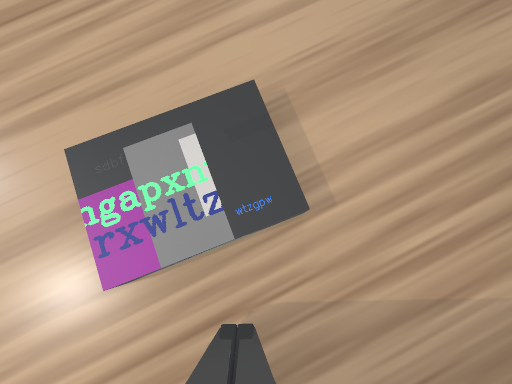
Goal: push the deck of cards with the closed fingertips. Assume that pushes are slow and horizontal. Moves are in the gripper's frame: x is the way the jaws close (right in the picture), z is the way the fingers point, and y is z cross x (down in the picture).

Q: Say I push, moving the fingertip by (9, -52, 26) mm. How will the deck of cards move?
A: It slides, and turns counterclockwise by about 25° (seen from above).

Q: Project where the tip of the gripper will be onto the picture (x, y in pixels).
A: (256, 189)

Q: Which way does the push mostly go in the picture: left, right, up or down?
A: up
